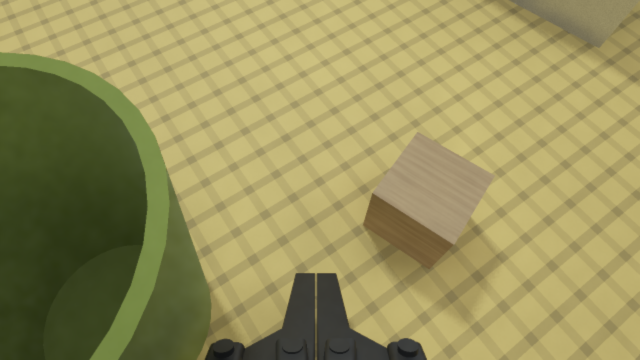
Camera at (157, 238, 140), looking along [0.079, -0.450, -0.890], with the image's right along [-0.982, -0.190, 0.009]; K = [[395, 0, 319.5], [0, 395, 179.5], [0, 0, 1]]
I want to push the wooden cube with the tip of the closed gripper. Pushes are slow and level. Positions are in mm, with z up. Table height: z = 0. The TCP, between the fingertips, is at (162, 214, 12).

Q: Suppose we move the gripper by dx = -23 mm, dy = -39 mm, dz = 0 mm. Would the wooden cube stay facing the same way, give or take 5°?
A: No

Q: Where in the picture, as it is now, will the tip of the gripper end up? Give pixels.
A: (400, 198)

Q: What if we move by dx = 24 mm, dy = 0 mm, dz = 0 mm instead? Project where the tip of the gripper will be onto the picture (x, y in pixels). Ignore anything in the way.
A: (242, 281)

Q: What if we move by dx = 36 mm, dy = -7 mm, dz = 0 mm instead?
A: (212, 254)

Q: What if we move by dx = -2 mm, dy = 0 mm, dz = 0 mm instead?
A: (322, 296)
